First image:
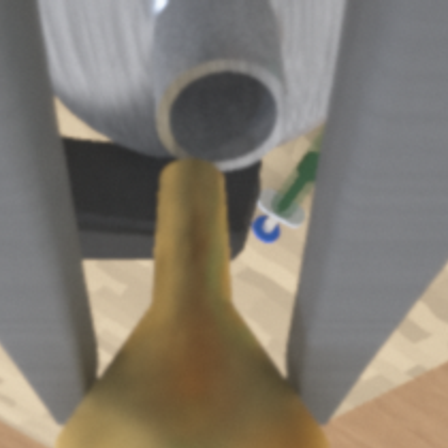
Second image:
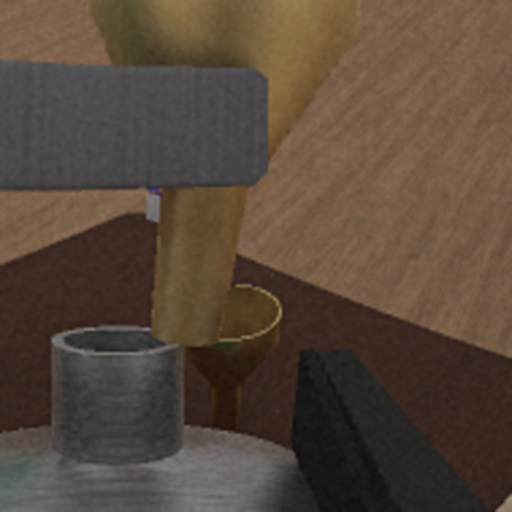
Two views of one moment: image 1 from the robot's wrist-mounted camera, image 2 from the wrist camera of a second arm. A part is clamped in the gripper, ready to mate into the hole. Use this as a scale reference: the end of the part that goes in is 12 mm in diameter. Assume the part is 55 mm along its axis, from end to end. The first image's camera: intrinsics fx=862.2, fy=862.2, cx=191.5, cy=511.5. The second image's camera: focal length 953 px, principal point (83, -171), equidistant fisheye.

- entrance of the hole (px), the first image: (223, 118)
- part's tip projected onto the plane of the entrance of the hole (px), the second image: (184, 347)
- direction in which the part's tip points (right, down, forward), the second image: [-0.12, 0.96, -0.24]
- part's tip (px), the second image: (184, 336)
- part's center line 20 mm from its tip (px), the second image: (203, 199)
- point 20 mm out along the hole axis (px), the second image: (117, 207)
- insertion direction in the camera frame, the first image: [-0.05, -0.91, 0.41]
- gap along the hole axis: 1.7 mm

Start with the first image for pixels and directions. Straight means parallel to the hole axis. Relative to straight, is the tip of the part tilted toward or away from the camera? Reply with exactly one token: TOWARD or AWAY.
TOWARD

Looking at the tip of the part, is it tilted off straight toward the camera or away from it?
Toward
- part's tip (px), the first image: (192, 180)
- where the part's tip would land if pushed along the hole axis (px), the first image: (191, 172)
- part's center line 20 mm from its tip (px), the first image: (192, 295)
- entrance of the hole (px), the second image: (117, 340)

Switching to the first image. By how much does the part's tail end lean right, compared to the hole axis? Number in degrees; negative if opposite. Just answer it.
-4

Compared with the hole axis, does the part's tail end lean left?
yes
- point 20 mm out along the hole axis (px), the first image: (233, 227)
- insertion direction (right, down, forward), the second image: [0.00, 0.95, -0.30]

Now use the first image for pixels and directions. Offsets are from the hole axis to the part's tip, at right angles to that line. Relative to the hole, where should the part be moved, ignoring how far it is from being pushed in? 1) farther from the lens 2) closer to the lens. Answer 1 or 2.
2

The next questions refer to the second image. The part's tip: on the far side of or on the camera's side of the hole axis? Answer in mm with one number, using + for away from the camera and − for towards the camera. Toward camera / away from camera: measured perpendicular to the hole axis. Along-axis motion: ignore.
-5.0

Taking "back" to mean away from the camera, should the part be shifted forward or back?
back
